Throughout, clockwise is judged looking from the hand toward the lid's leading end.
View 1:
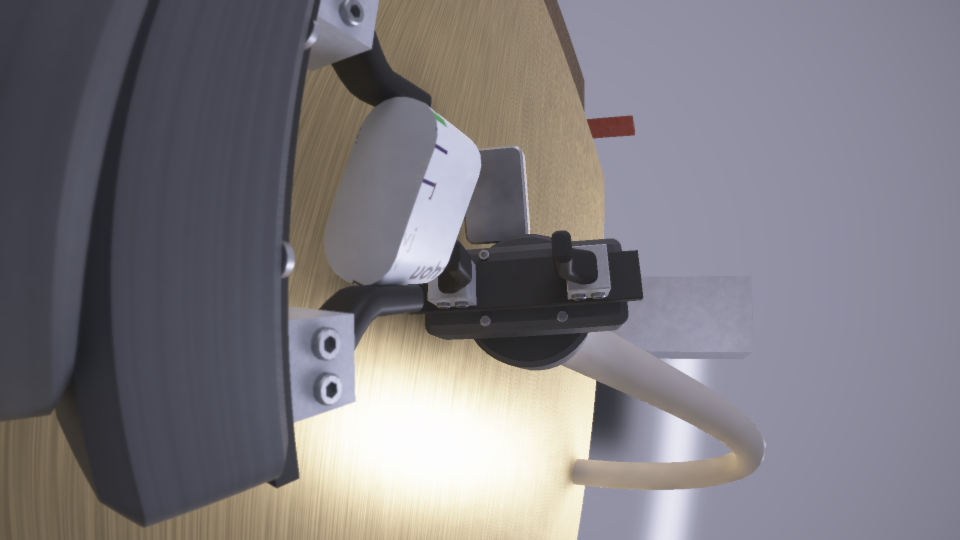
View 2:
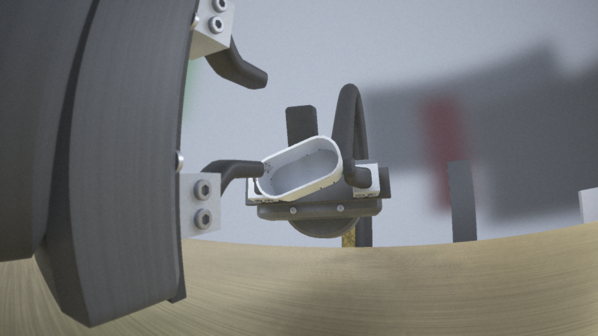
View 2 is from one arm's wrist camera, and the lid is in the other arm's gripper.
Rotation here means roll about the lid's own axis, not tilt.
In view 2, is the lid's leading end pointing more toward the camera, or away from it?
toward
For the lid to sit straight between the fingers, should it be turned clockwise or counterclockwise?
counterclockwise
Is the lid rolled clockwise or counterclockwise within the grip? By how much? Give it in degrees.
20° clockwise
